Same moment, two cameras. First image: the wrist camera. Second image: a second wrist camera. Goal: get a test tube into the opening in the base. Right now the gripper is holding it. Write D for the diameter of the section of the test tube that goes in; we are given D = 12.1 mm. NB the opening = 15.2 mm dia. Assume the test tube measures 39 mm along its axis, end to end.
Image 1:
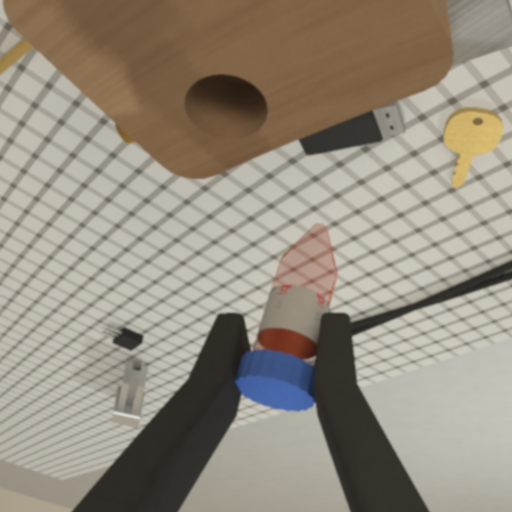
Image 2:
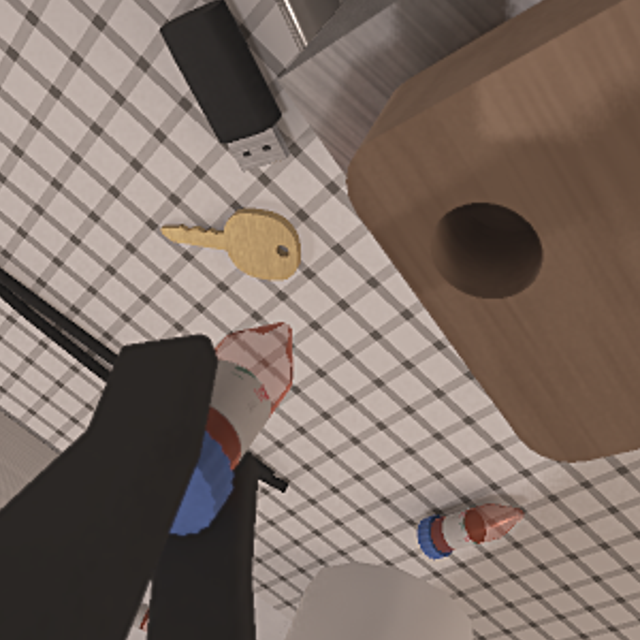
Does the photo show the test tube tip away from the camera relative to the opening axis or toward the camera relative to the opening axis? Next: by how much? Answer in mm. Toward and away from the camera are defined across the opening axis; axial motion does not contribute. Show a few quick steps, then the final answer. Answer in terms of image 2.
Image 2: tip at (283, 330), opening at (485, 252)
Image 1: tip at (320, 227), opening at (225, 108)
Let g be the gap along the axis, d the offset away from image 2's camera, and s the offset to the right in image 2
s ≈ -21.2 mm
In image 2 it looks 21.1 mm out along the axis: 0.58 g + 0.8 d + 0.13 s = 21.1
In image 1 it looks 26.1 mm across the axis (right is positive): 0.99 d + 0.11 s = 26.1
Solving: g = 1.5 mm, d = 28.7 mm
Answer: away, 28.7 mm
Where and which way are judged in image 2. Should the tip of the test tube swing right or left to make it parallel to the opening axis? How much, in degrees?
left, 4°
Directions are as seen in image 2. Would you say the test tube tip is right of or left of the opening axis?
left
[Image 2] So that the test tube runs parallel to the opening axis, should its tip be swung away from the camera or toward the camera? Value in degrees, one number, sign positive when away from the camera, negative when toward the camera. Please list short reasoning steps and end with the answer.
If it were straight, the test tube would be seen about 46° from end-on
It's seen about 39° from end-on
Its tail end leans 46 - 39 = 7° toward the camera, so its tip points away from the camera
Answer: -7
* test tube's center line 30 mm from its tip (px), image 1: (285, 351)
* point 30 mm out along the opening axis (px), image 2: (430, 406)
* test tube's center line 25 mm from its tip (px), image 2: (210, 422)
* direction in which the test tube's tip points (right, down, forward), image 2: [0.32, -0.56, 0.77]
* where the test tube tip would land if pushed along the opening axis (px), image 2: (286, 324)
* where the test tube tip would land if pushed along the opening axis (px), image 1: (320, 222)
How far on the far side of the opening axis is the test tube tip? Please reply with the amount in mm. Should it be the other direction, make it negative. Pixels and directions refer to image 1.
27.9
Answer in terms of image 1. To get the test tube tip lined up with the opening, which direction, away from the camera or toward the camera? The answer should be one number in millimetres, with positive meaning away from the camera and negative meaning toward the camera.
-27.9
